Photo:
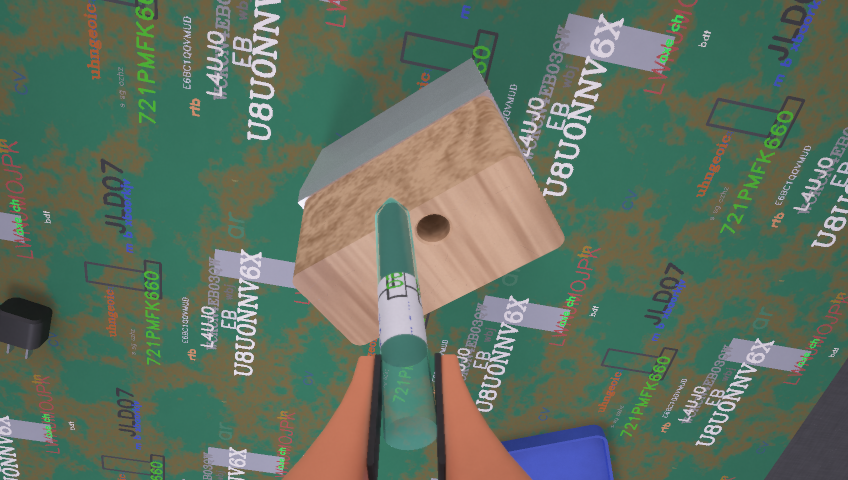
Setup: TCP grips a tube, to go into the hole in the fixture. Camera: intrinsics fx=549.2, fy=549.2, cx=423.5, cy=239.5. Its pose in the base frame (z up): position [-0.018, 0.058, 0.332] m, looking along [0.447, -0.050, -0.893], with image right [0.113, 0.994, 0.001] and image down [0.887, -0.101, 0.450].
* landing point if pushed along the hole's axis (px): (390, 198)
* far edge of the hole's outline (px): (435, 243)
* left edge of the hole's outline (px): (416, 232)
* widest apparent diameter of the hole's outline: 34 px
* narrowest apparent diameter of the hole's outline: 28 px
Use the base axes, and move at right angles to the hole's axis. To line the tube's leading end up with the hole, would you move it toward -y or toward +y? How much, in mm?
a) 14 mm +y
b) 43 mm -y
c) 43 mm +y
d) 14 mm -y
a
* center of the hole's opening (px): (433, 229)
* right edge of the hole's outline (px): (450, 227)
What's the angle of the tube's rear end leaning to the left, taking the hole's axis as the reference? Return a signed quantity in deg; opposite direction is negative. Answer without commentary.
0
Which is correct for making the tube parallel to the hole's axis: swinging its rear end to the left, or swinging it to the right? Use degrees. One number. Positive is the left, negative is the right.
0
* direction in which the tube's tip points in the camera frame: [-0.09, -0.58, 0.81]
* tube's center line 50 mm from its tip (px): (398, 288)
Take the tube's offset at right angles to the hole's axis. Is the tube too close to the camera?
Yes.
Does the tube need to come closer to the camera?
No.
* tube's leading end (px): (391, 201)
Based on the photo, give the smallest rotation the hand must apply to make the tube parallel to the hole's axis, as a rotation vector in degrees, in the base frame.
[0, 0, 0]
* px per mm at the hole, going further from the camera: 2.1
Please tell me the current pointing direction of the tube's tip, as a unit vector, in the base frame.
[-0.16, -0.08, -0.98]
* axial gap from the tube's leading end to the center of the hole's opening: 2 mm
